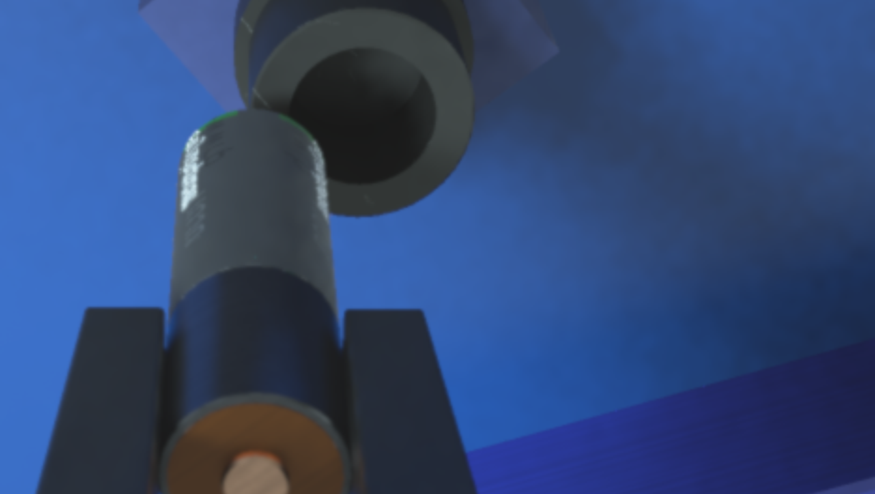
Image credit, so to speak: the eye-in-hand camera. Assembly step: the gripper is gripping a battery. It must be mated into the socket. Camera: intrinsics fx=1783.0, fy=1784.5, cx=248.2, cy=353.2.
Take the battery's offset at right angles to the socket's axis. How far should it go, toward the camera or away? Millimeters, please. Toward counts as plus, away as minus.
+3.3 mm
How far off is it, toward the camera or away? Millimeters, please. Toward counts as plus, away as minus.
-3.3 mm
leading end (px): (251, 175)
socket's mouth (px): (362, 117)
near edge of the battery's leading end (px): (244, 107)
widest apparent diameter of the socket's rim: 149 px
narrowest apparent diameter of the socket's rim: 136 px
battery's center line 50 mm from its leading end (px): (254, 391)
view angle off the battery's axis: 26 deg
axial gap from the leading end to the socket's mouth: 0.0074 m
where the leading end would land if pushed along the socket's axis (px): (251, 150)
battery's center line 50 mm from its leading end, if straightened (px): (254, 391)
